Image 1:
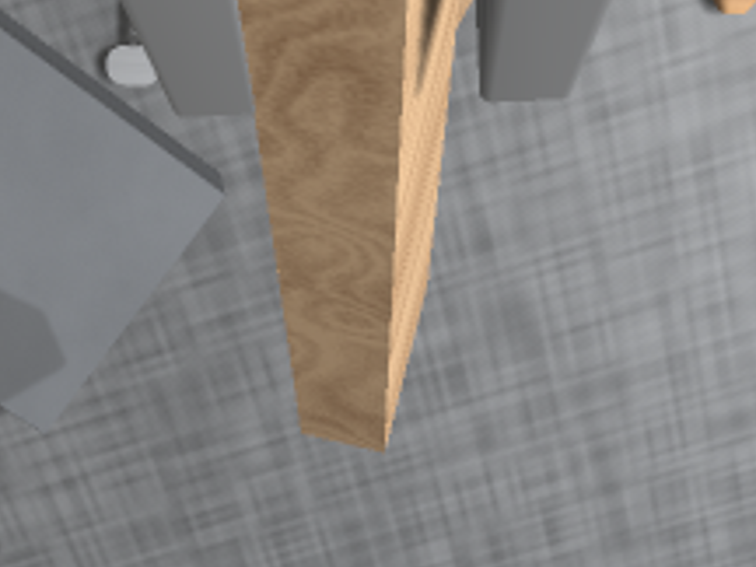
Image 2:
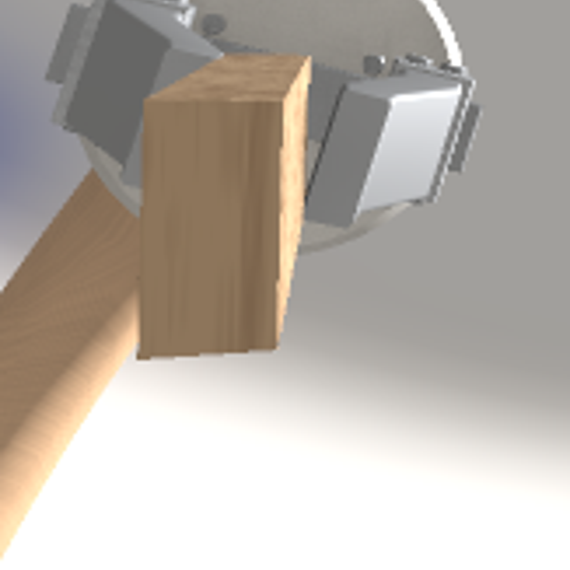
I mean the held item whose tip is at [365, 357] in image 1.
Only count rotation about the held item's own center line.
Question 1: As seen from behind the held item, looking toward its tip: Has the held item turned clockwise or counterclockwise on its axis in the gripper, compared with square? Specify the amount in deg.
15° clockwise
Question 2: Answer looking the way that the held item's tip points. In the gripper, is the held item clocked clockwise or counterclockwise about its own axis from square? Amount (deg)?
15° clockwise
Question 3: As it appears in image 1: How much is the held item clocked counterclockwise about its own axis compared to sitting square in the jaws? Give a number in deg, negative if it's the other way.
-15
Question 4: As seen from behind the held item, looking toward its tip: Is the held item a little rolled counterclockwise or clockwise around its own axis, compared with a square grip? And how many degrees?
15° clockwise
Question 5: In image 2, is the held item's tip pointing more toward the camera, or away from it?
toward
